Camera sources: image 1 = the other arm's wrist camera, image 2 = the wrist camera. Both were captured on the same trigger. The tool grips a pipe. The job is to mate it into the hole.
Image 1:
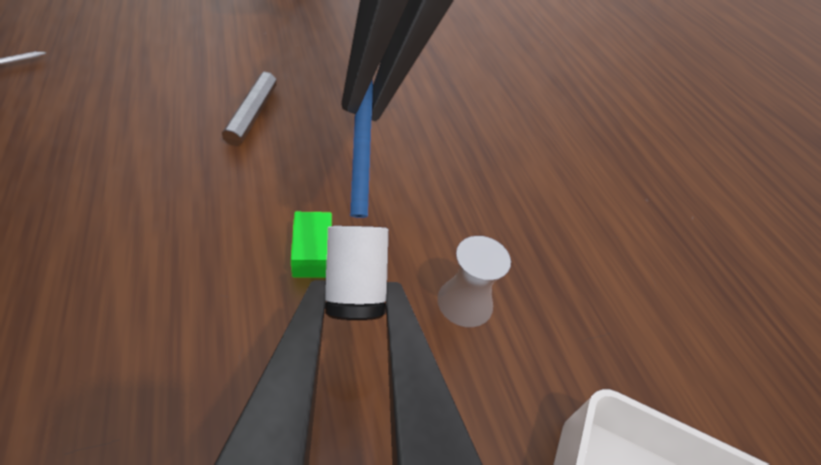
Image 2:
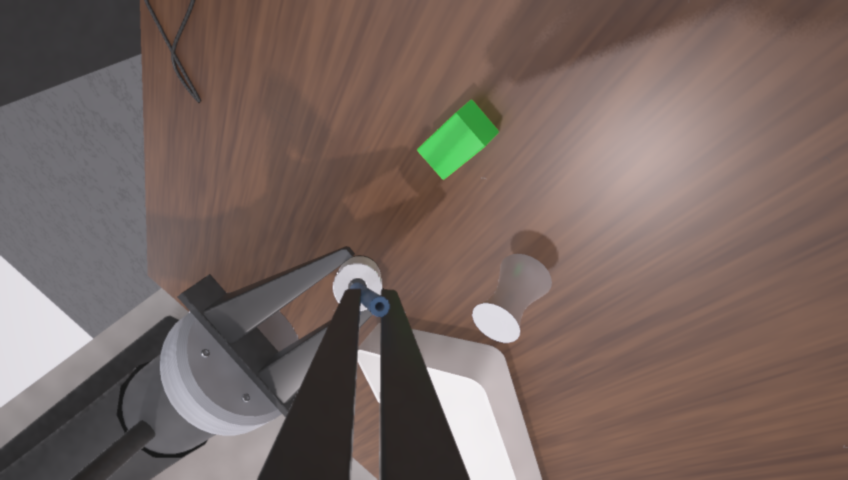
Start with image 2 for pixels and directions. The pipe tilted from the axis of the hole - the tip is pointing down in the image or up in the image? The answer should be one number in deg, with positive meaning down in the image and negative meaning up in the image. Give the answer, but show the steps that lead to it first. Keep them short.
Tip at (357, 289)
50 mm back along its center line: (373, 302)
If it were straight, that would be at (352, 317)
The difference has a component of 14.6 px up in the image
At about 2.9 px/mm, that's 14.6 / 2.9 = 5.0 mm
Its rear end leans asin(5.0 / 50) = 6° that way, so its tip points down in the image
Final answer: 6
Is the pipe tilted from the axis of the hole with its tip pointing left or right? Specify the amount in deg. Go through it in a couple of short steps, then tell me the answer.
Tip at (357, 289)
50 mm back along its center line: (373, 302)
If it were straight, that would be at (352, 317)
The difference has a component of 21.3 px right
At about 2.97 px/mm, that's 21.3 / 2.97 = 7.2 mm
Its rear end leans asin(7.2 / 50) = 8° that way, so its tip points left
Final answer: 8 degrees left
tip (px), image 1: (358, 216)
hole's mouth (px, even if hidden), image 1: (358, 227)
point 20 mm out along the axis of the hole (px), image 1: (359, 172)
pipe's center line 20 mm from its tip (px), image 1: (361, 163)
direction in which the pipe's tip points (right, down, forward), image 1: [-0.02, 0.98, -0.20]
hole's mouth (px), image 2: (357, 287)
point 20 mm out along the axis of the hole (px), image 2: (355, 296)
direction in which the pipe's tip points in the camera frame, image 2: [-0.24, 0.01, 0.97]
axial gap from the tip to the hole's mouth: 4.2 mm
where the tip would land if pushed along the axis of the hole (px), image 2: (357, 287)
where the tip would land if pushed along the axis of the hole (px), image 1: (358, 227)
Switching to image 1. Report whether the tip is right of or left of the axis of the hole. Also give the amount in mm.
0.2 mm right
